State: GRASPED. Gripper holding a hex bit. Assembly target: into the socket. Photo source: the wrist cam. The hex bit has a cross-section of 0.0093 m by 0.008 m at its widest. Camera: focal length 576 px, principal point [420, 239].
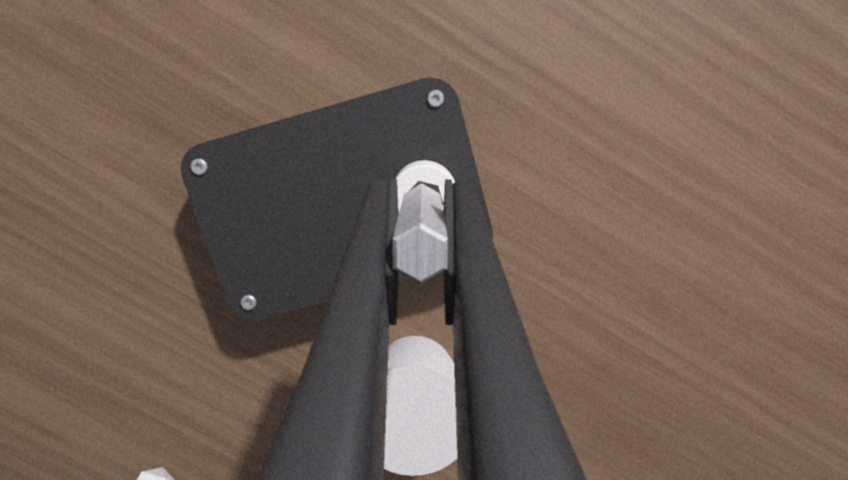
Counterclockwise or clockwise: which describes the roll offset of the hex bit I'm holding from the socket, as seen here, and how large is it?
Clockwise, 16°.

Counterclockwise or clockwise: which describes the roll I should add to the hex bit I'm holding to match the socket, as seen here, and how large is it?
Counterclockwise, 16°.

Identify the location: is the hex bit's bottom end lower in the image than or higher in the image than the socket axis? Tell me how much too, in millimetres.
0 mm
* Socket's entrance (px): [424, 199]
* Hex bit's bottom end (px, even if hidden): [421, 204]
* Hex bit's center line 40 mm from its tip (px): [420, 247]
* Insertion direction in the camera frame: [0.01, -0.22, 0.98]
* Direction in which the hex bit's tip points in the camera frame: [0.01, -0.23, 0.97]

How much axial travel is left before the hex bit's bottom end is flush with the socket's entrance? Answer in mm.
Hard to tell from nearly end-on: probably 0 to 11 mm. A side view would settle it.
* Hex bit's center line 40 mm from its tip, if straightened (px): [420, 245]
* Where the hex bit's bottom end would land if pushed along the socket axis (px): [421, 197]
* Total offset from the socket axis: 1 mm
